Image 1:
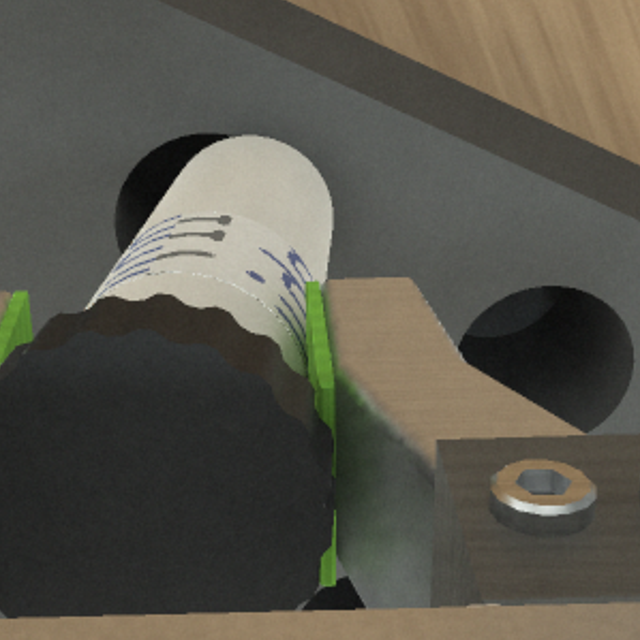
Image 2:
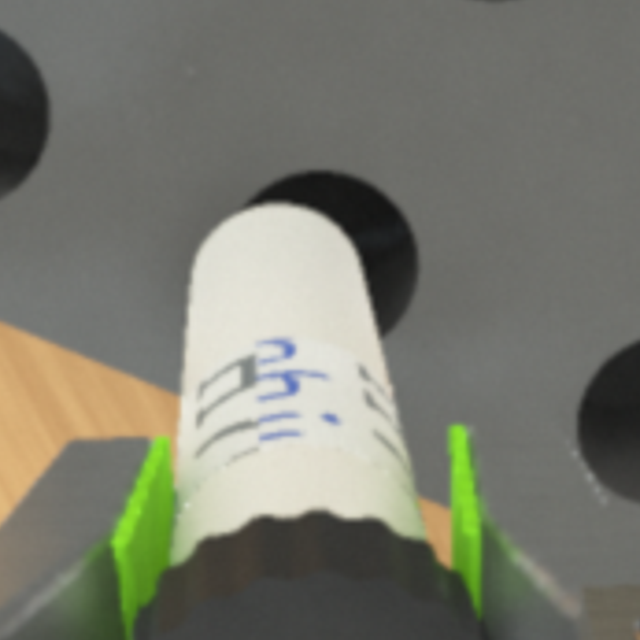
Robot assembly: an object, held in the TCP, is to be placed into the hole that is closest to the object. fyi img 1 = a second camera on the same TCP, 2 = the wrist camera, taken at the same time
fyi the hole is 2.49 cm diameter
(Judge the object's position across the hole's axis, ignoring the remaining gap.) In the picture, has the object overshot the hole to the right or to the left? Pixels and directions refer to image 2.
It has overshot to the left.
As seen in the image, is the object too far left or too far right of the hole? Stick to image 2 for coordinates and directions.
Too far left
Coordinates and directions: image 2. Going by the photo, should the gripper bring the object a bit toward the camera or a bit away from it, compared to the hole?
A bit toward the camera, 3 mm.
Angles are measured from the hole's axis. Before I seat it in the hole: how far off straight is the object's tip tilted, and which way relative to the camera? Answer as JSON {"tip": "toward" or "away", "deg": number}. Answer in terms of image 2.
{"tip": "toward", "deg": 4}
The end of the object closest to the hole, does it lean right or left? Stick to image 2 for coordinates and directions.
It leans left.
